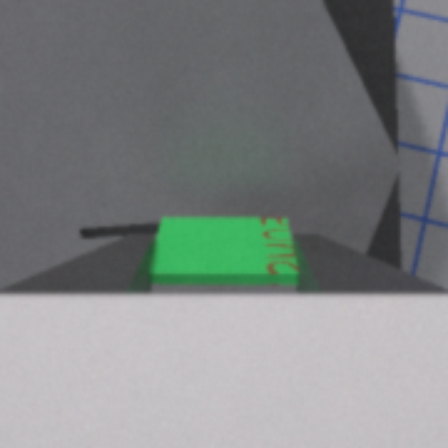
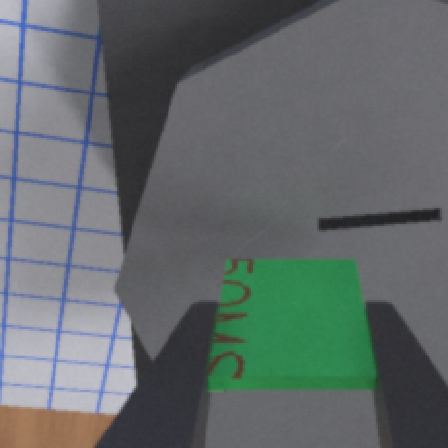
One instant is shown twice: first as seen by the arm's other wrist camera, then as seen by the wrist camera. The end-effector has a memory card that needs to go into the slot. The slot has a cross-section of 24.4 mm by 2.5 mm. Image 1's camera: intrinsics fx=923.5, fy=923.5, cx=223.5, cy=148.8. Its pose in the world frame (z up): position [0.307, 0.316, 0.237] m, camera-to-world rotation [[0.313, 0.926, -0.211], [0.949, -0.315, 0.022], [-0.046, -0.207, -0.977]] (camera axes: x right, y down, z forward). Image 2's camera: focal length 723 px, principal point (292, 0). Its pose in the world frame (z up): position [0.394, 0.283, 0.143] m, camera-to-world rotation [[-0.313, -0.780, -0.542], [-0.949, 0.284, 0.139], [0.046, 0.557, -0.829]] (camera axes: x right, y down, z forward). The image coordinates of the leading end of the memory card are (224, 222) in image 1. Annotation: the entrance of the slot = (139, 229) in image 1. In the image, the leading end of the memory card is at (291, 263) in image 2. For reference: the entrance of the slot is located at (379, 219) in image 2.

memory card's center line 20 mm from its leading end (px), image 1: (224, 255)
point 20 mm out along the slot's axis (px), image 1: (129, 272)
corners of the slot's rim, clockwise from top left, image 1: (79, 228), (198, 219), (199, 230), (81, 239)
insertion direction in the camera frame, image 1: [0.00, -0.32, 0.95]
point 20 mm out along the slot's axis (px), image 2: (394, 262)
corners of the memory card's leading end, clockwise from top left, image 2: (227, 258), (356, 258), (356, 268), (227, 268)
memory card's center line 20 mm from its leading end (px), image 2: (292, 331)
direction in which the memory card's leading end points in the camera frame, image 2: [0.00, -0.18, 0.98]
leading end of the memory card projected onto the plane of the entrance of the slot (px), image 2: (291, 245)
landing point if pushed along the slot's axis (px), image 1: (224, 206)

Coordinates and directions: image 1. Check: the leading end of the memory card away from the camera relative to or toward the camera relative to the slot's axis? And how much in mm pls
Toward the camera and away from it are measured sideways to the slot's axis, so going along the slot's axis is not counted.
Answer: 7.3 mm toward

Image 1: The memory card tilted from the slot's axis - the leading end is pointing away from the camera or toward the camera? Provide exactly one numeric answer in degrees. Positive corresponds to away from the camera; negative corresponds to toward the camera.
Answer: 7

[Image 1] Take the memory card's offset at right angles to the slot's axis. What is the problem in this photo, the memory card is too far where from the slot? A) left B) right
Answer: B

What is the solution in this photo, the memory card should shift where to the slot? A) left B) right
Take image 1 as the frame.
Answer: A

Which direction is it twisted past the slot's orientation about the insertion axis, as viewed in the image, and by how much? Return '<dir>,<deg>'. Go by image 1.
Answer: clockwise,5

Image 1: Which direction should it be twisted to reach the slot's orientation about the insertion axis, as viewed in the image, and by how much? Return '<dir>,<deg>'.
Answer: counterclockwise,5

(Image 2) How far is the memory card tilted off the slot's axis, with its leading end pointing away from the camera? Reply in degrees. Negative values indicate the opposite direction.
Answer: -7

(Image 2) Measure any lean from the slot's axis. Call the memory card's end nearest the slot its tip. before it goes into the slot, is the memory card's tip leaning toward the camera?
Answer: yes
